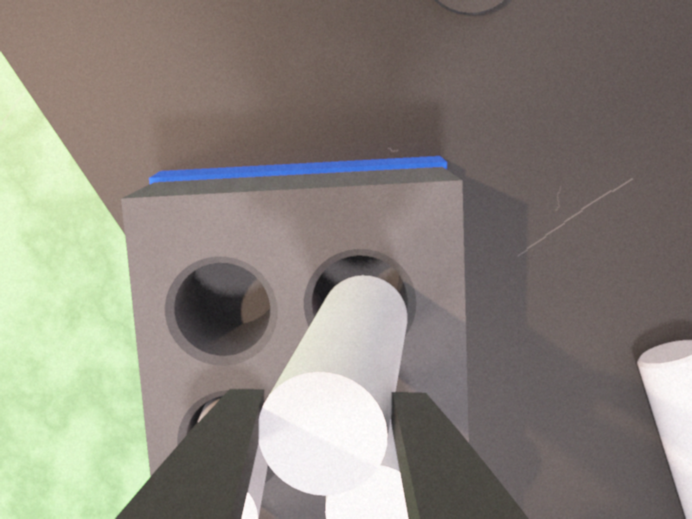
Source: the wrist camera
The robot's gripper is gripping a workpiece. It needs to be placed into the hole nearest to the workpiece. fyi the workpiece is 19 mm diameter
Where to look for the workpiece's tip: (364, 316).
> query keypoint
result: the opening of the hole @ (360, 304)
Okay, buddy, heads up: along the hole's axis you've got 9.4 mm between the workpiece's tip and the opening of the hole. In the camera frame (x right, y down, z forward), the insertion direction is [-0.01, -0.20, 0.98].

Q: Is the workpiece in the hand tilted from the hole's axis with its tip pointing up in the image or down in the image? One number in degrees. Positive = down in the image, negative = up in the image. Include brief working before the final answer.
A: Tip at (364, 316)
50 mm back along its center line: (337, 391)
If it were straight, that would be at (375, 393)
The difference has a component of 1.4 px up in the image
At about 5.7 px/mm, that's 1.4 / 5.7 = 0.2 mm
Its tail end leans asin(0.2 / 50) = 0° that way
So: 0
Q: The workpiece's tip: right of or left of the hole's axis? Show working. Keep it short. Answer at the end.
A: Tip at (364, 316), hole at (360, 304)
Gap along the axis ≈ 9.4 mm
Pushed straight in, it lands at (363, 305)
Its miss has a component of 3.5 px right
Scale that way ≈ 4.26 px/mm
Offset = 3.5 / 4.26 = 0.8 mm
So: Right
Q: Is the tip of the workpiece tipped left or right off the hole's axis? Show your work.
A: Tip at (364, 316)
50 mm back along its center line: (337, 391)
If it were straight, that would be at (375, 393)
The difference has a component of 37.6 px left
At about 6.0 px/mm, that's 37.6 / 6.0 = 6.3 mm
Its tail end leans asin(6.3 / 50) = 7° that way, so its tip points right
So: Right
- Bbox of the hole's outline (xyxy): [311, 256, 408, 350]
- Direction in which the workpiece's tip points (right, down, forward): [0.12, -0.19, 0.97]
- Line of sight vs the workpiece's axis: 15 degrees
